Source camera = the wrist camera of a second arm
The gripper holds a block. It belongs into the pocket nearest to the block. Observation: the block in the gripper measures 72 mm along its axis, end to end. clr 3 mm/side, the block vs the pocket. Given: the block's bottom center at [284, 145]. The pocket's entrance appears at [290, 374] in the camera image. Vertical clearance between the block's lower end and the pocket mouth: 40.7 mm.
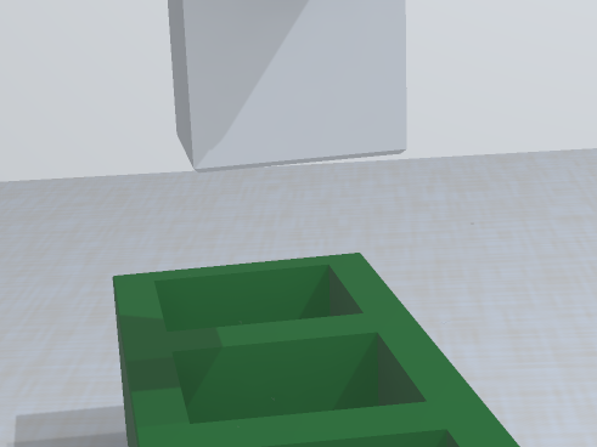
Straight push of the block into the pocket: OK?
Yes. It's lined up and straight, so slide it straight in.

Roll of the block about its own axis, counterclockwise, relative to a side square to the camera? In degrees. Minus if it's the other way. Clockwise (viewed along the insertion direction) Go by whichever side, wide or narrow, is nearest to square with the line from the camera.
8.1

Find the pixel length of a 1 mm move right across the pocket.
5.6

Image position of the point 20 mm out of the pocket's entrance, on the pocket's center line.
[285, 266]

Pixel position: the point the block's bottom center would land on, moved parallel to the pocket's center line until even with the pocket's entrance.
[293, 374]
